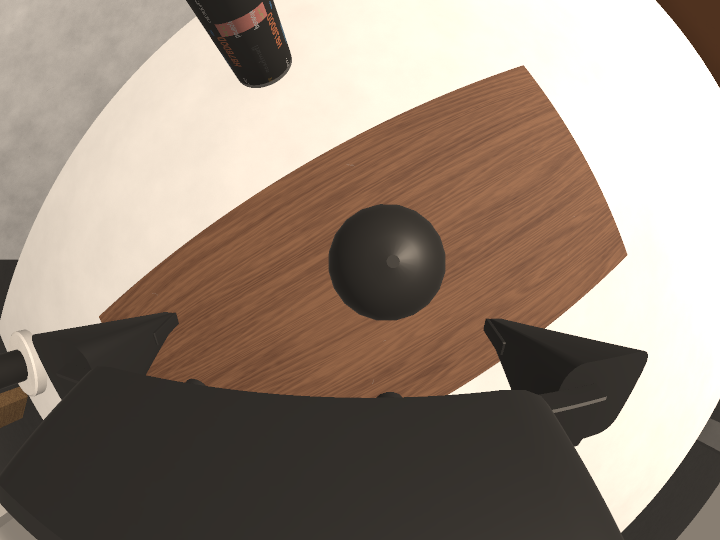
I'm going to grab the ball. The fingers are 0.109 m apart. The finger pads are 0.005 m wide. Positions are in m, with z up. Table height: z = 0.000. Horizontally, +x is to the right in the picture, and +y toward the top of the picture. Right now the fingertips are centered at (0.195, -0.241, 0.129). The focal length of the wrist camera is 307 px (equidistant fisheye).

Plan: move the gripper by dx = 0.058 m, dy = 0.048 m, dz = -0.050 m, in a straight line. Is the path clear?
Yes

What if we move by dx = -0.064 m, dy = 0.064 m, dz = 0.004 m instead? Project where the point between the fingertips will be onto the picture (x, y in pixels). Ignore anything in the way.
(159, 149)

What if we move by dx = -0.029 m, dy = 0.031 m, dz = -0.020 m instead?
(256, 237)

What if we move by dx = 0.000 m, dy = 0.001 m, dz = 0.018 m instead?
(313, 334)

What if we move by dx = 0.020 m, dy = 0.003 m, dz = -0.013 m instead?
(381, 312)
